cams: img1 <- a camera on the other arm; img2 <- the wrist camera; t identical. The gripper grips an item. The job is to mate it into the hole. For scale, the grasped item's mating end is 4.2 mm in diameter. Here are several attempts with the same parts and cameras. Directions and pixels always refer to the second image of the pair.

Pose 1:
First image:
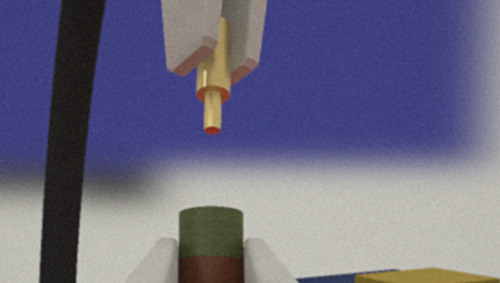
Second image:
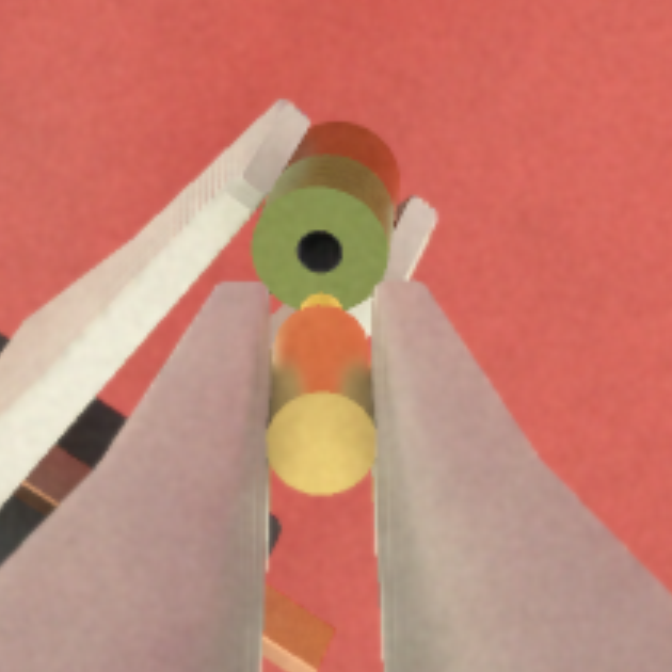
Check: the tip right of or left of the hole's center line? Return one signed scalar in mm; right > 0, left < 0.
1.7
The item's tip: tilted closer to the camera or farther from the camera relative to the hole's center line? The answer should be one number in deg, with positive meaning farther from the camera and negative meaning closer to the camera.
7
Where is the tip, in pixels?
(321, 313)
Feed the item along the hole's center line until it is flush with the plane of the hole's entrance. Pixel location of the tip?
(341, 229)

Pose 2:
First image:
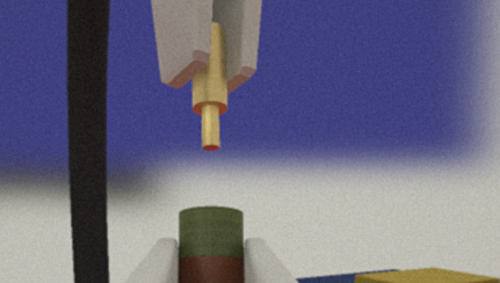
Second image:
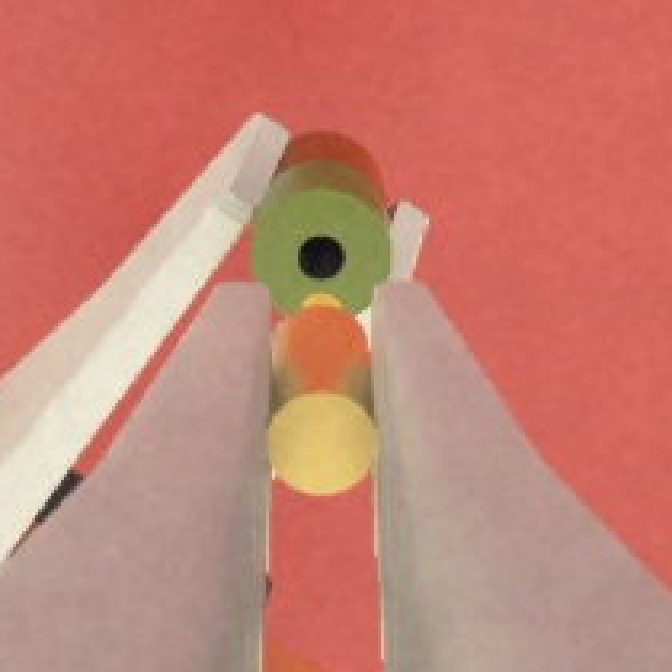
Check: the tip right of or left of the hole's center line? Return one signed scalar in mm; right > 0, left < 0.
0.0
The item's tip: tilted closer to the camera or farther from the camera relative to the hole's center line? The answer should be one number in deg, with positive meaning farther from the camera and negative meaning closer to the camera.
2
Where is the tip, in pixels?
(321, 313)
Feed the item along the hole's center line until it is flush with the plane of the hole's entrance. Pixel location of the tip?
(321, 257)

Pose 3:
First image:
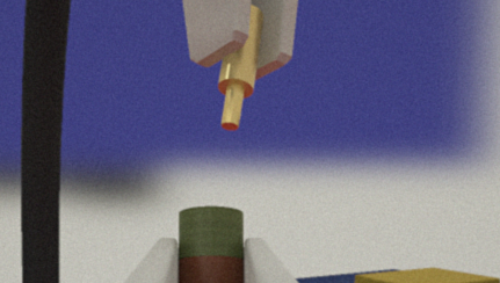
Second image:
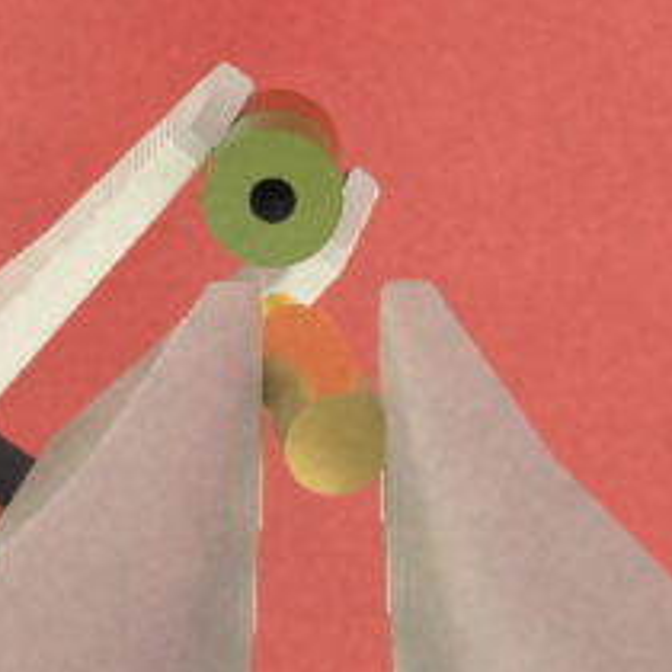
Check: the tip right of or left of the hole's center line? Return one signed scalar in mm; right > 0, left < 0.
1.6
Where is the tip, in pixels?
(277, 312)
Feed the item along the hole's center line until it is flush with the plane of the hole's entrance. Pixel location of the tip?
(282, 252)

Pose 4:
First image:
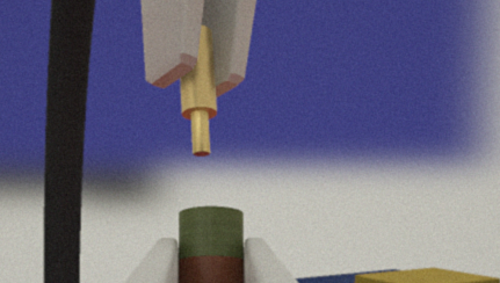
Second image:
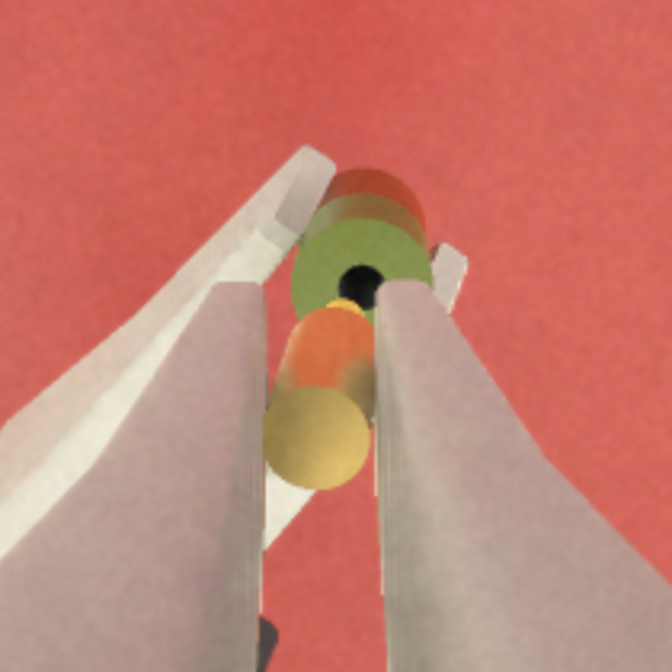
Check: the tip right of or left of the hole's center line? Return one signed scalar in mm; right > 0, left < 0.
-1.8
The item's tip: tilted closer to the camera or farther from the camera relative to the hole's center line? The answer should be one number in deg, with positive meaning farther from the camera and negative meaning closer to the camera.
1
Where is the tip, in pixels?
(342, 319)
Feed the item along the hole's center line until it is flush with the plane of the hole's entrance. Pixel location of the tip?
(345, 275)

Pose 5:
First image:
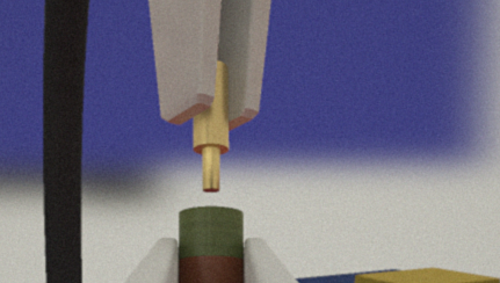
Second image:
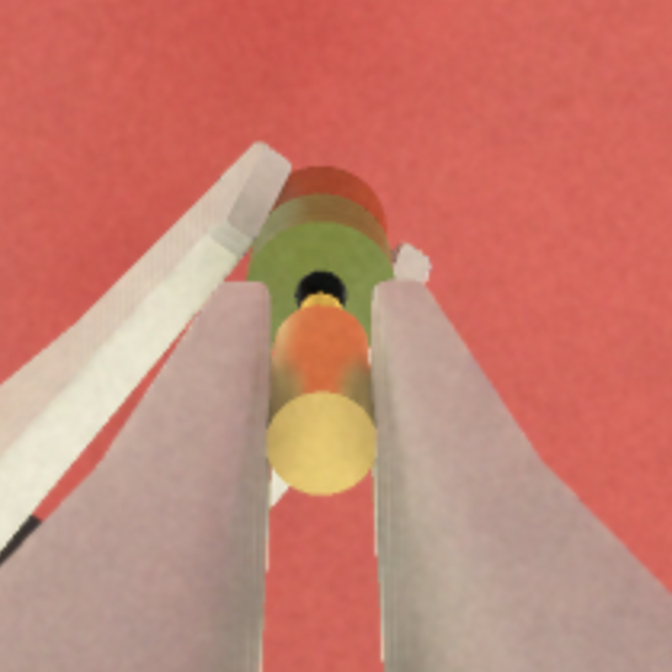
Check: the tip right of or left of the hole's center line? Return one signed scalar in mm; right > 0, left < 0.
0.0
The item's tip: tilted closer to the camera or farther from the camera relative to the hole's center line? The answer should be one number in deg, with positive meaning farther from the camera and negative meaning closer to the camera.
0
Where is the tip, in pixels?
(321, 313)
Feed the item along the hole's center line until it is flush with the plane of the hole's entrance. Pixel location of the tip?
(321, 295)
